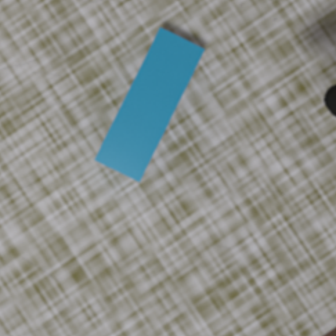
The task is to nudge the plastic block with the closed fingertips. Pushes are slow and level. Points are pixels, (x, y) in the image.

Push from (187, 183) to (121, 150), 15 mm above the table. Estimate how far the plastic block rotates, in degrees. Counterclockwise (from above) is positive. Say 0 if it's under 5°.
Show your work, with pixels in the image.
In the image, it goes mostly left.
The center of mass is at (149, 105).
The push's line passes below the center of mass.
Pushing left, below the center of mass, turns it clockwise.
Answer: -24
